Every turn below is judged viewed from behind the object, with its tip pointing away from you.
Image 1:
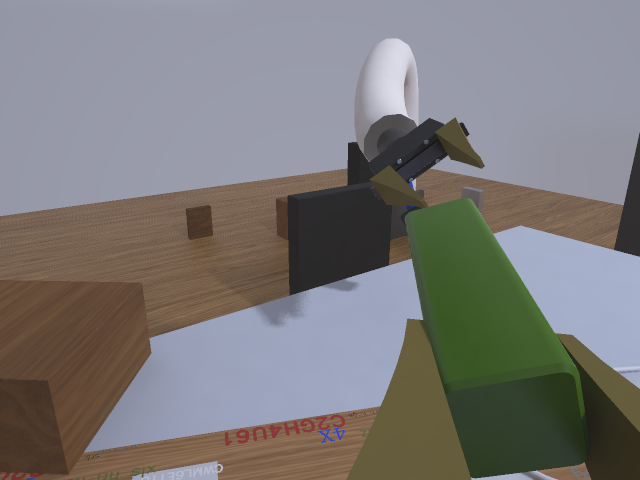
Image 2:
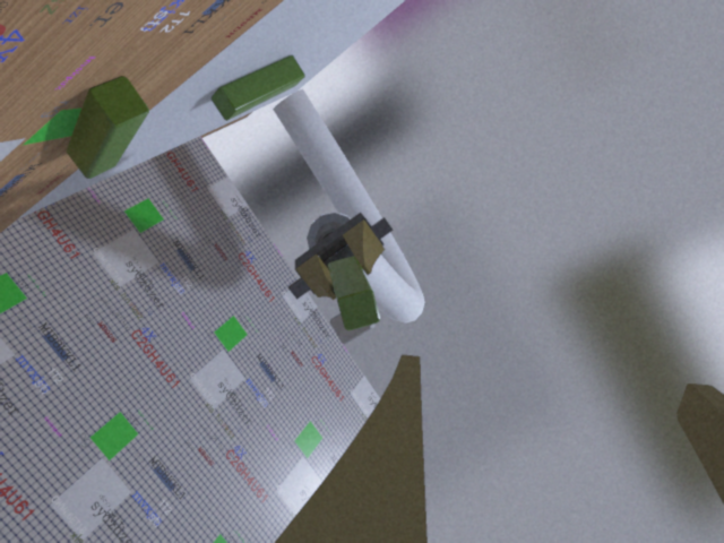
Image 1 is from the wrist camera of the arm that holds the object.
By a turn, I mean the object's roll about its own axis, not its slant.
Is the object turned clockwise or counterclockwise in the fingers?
counterclockwise
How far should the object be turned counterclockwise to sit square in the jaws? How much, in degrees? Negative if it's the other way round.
-21
